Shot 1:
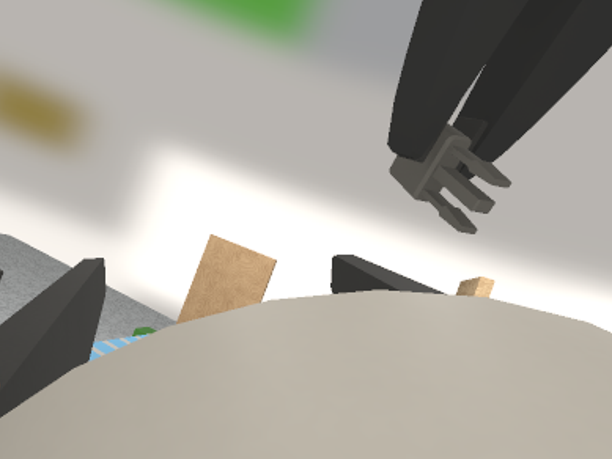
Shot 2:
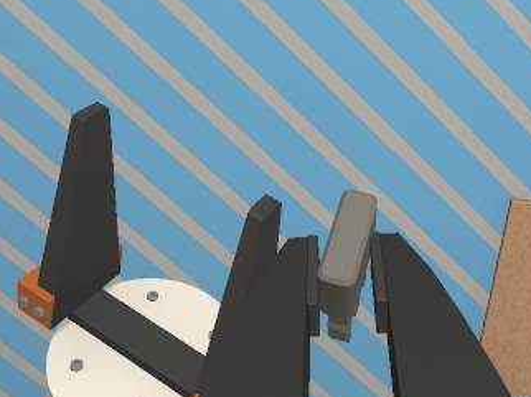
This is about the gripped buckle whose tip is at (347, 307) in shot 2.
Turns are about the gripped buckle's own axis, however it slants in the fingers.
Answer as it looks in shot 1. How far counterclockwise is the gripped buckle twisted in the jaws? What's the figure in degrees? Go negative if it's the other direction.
17

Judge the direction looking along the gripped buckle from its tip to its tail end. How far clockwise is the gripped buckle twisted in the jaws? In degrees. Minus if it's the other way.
-17
